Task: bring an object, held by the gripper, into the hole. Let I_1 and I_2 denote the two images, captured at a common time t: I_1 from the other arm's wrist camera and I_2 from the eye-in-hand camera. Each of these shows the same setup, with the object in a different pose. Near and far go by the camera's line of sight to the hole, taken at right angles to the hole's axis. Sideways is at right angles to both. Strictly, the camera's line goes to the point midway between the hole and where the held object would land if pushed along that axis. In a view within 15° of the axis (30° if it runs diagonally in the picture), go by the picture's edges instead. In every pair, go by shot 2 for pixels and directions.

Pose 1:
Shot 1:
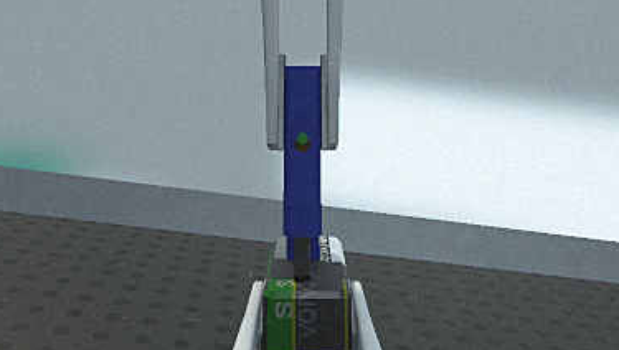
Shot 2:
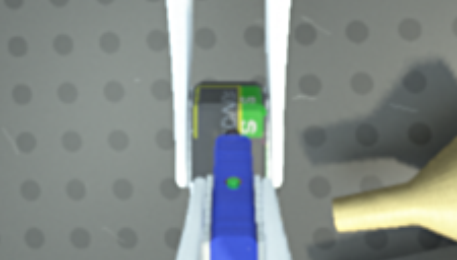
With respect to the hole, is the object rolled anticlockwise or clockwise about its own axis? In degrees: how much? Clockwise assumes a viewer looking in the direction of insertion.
0.0°
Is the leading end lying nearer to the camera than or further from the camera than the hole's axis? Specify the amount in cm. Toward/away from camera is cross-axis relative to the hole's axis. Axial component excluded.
0.00 cm
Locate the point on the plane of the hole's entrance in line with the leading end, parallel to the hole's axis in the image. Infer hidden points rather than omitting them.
[233, 140]
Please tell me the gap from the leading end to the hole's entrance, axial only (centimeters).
0.11 cm

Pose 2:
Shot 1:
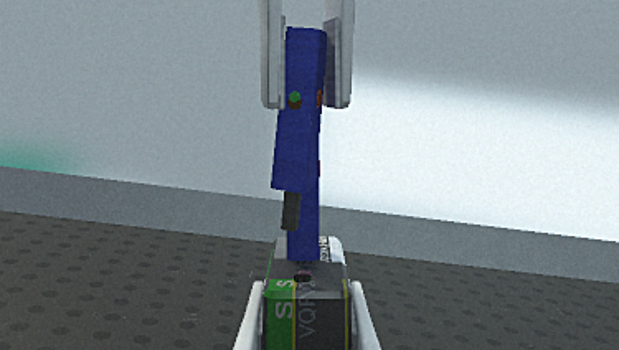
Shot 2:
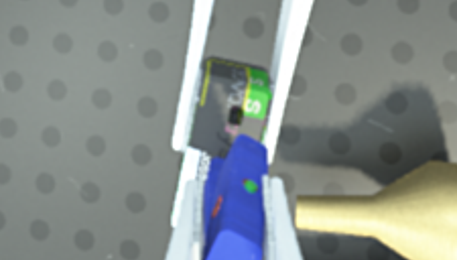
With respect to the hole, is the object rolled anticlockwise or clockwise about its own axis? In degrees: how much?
clockwise, 13.3°
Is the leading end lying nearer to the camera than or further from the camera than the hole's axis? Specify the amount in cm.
further, 0.28 cm
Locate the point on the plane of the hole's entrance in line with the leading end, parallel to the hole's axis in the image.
[245, 125]
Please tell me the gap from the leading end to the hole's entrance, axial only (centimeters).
1.08 cm

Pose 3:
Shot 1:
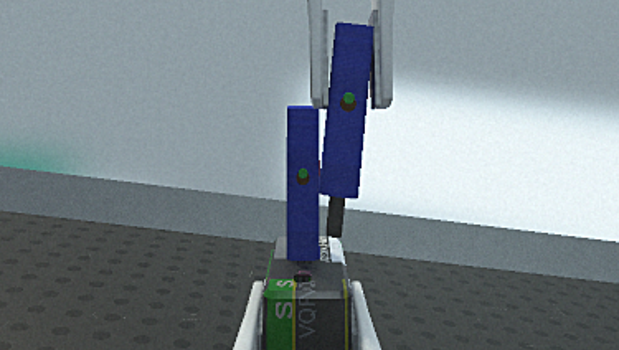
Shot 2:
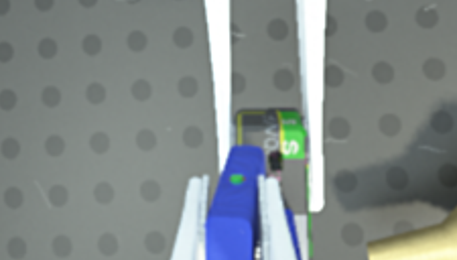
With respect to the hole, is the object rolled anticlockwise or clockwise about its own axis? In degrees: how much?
clockwise, 1.1°
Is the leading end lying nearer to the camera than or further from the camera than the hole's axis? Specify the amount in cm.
nearer, 0.54 cm
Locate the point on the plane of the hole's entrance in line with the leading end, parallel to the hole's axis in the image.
[248, 143]
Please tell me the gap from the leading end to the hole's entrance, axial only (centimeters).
1.13 cm

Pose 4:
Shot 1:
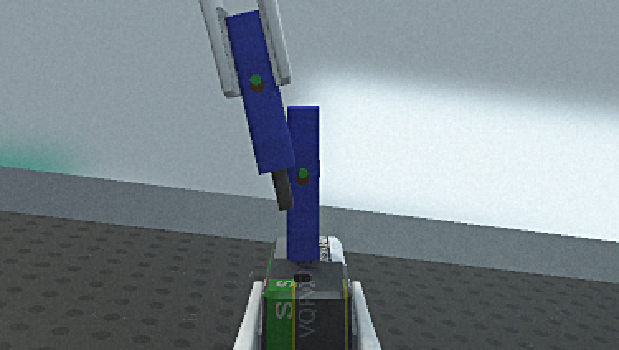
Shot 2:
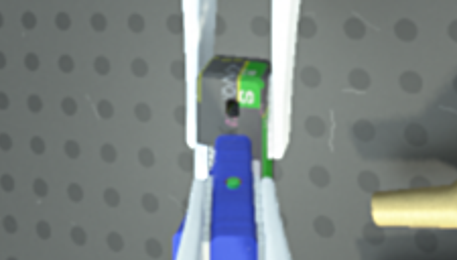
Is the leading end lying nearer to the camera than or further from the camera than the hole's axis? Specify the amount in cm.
0.00 cm
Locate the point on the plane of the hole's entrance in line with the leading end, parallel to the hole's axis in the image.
[246, 116]
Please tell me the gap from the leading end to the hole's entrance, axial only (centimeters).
1.57 cm

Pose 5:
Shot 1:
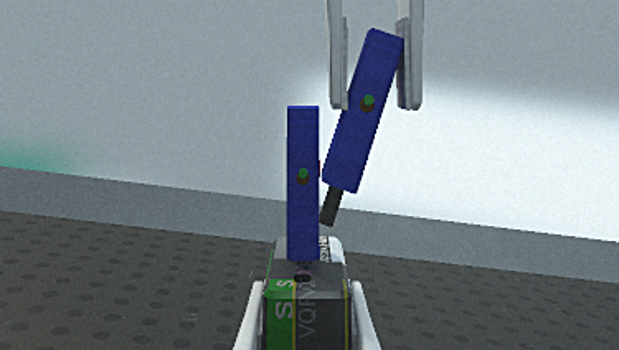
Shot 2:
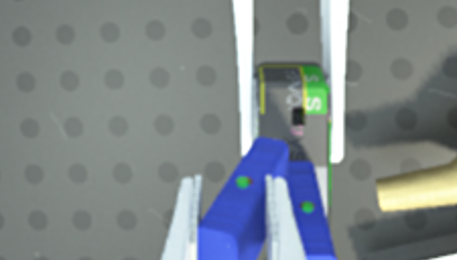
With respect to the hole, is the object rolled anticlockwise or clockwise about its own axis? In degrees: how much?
0.0°
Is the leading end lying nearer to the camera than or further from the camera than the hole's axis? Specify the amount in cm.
further, 0.16 cm
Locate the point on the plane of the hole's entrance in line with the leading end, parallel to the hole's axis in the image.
[278, 125]
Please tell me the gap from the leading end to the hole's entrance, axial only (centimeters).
1.20 cm

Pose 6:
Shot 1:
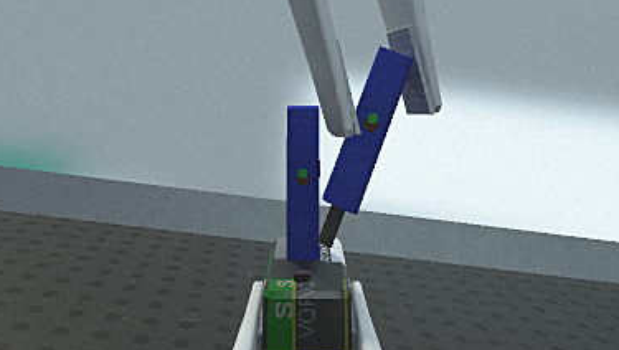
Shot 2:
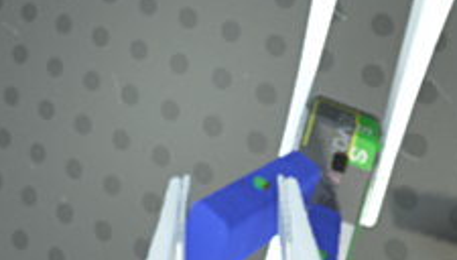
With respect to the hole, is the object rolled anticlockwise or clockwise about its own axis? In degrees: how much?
clockwise, 5.2°
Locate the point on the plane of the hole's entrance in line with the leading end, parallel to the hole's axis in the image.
[318, 158]
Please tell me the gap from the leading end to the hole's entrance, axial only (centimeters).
0.78 cm
